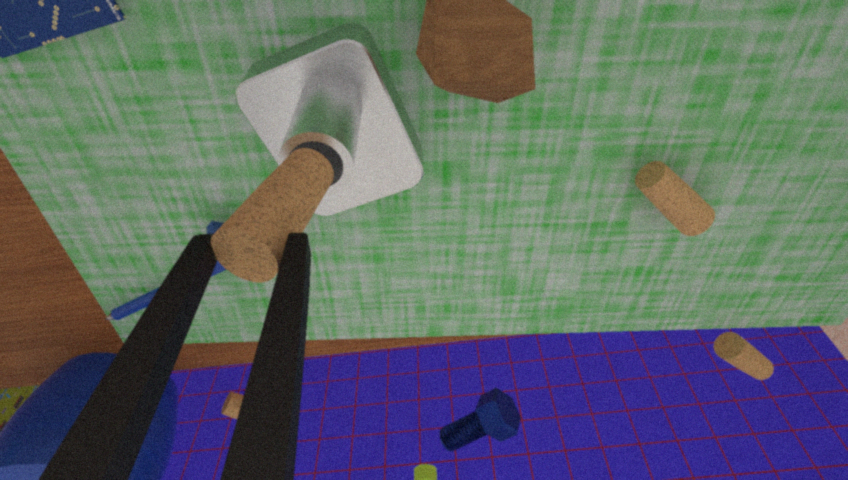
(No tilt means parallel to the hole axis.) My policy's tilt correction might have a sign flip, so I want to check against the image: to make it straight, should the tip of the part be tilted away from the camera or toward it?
The tip should be tilted away from the camera.
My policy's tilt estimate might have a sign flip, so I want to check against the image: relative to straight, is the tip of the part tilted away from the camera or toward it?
The tip is tilted toward the camera.
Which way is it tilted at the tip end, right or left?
right
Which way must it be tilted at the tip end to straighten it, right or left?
left
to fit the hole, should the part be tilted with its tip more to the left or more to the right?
left
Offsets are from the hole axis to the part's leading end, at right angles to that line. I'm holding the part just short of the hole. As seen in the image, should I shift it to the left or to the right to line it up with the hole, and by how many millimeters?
To the right, 1.3 mm
